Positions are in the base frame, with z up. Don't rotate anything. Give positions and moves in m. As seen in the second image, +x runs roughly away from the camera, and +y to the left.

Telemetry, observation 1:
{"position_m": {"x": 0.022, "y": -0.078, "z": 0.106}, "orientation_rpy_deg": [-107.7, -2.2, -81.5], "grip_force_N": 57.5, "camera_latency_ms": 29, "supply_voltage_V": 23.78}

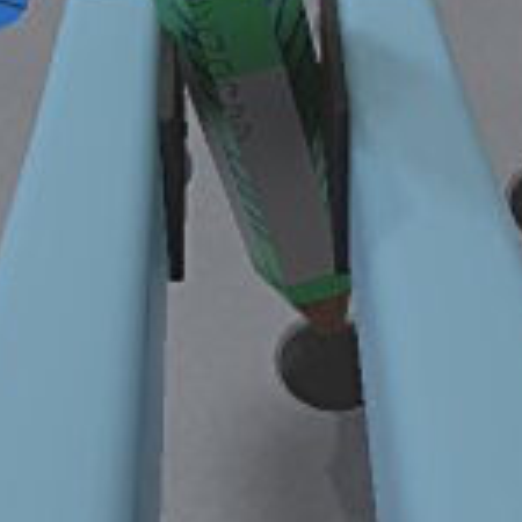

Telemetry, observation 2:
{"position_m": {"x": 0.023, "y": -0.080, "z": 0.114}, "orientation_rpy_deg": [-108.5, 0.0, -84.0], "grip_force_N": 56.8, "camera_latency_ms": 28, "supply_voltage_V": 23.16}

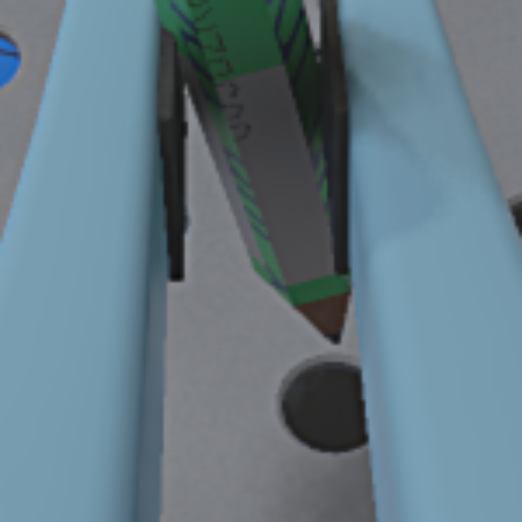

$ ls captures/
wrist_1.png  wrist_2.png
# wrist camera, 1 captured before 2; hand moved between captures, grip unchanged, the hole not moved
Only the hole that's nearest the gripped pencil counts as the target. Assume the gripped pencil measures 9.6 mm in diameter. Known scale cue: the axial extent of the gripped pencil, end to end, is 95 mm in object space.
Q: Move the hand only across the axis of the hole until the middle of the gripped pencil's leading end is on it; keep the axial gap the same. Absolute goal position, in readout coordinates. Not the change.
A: {"x": 0.023, "y": -0.080, "z": 0.114}

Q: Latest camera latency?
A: 28 ms

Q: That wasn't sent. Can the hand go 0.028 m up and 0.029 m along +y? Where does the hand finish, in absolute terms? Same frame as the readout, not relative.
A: {"x": 0.023, "y": -0.051, "z": 0.142}
